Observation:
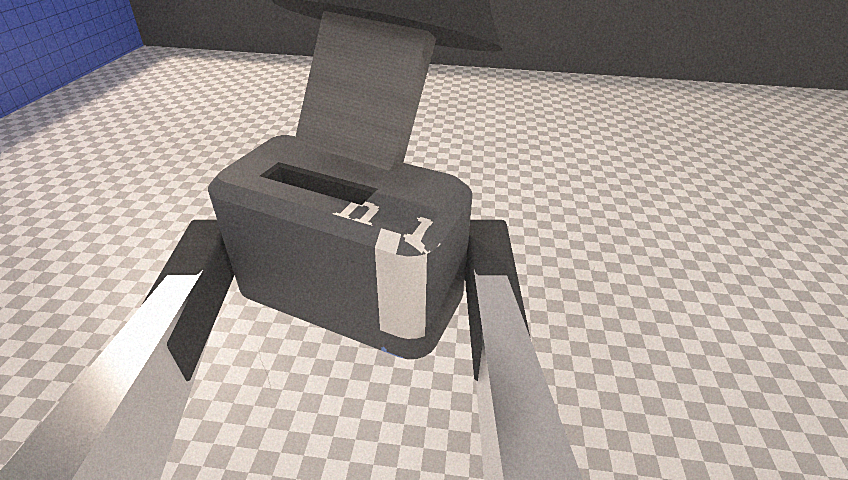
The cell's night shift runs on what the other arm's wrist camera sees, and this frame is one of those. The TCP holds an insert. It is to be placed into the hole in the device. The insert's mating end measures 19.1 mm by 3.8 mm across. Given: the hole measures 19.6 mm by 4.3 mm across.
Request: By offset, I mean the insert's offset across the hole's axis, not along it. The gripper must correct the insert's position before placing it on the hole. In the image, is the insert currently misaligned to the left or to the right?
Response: To the right
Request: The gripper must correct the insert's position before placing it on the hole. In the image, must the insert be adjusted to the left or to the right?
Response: To the left
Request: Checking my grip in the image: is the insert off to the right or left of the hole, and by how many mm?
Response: Right, 5.4 mm
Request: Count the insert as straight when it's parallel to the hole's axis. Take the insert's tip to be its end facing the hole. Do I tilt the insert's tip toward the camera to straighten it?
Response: No.
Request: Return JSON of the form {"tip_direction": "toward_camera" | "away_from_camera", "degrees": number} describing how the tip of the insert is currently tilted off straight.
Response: {"tip_direction": "toward_camera", "degrees": 25}
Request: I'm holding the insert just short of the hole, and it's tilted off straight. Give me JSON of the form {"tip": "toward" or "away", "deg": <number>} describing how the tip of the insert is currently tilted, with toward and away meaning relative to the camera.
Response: {"tip": "toward", "deg": 25}
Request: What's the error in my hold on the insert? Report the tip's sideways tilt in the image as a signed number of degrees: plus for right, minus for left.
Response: -20°
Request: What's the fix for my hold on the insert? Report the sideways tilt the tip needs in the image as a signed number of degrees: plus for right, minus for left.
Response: 20°
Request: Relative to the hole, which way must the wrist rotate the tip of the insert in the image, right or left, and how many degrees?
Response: Right, 20 degrees
